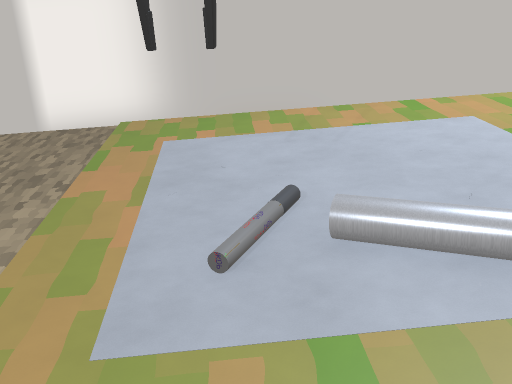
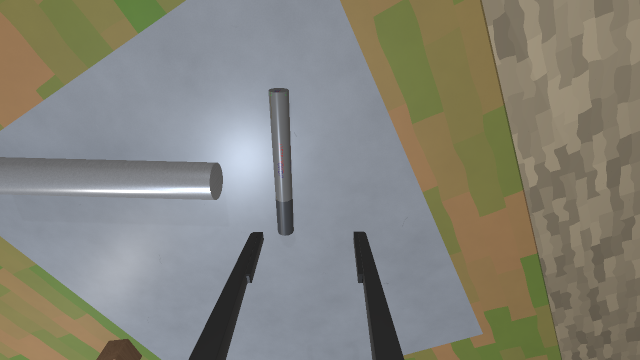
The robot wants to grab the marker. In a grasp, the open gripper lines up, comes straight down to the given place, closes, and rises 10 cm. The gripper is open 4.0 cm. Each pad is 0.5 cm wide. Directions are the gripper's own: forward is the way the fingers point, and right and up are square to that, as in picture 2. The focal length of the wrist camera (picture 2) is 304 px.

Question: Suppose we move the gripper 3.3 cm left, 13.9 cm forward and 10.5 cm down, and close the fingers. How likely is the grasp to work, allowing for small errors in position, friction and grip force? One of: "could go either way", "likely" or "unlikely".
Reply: likely

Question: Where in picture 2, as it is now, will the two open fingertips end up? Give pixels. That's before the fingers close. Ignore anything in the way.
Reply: [268, 228] and [307, 227]

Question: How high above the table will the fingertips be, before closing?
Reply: 0.6 cm
